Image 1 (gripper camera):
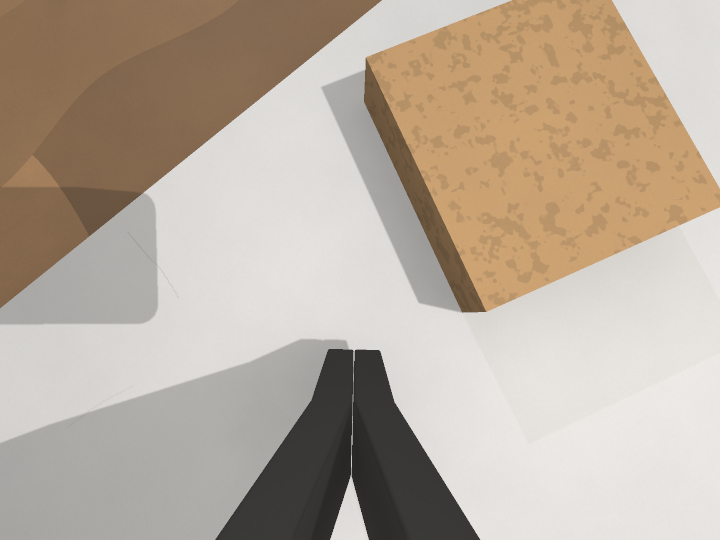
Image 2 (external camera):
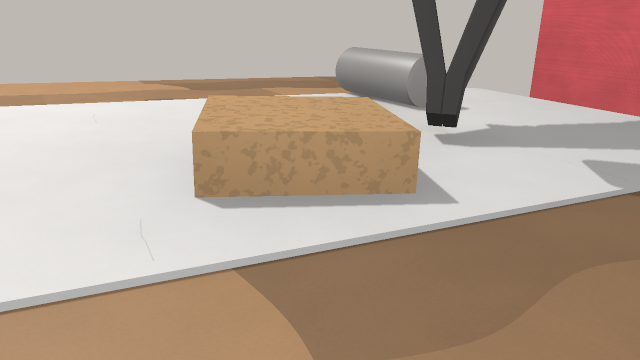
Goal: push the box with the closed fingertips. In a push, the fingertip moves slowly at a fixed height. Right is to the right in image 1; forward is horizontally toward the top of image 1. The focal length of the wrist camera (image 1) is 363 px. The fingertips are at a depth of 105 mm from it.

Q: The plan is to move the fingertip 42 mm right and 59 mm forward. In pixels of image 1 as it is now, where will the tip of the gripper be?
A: [489, 189]

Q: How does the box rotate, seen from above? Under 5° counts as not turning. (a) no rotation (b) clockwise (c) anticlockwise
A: a

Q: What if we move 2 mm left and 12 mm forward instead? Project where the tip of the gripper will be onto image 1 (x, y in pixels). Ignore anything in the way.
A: [346, 344]

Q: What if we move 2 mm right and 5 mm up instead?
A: [360, 388]
